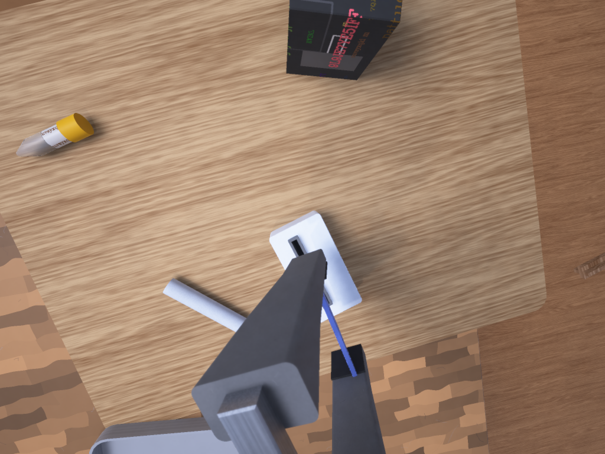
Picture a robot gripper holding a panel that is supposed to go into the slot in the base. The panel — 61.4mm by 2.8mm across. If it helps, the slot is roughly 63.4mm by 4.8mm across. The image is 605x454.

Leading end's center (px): (321, 291)
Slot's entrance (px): (311, 273)
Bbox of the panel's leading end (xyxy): [304, 255, 337, 326]
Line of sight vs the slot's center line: 20.4 degrees
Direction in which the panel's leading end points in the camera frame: [-0.08, -0.17, 0.98]
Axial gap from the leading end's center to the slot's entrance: 21.4 mm
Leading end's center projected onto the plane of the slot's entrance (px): (317, 281)
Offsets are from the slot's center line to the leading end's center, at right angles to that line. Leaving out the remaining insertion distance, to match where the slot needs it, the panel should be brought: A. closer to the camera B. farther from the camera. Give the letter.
A
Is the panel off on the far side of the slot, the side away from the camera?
Yes
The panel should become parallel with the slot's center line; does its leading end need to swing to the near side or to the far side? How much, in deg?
Far side, 0.1 degrees
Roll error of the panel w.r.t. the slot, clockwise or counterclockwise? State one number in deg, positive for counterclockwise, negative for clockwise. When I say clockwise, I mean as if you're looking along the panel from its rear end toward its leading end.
-4.3
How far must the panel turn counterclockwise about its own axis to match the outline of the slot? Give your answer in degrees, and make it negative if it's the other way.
4.3
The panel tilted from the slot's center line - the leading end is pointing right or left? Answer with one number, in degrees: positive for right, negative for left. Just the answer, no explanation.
0.0
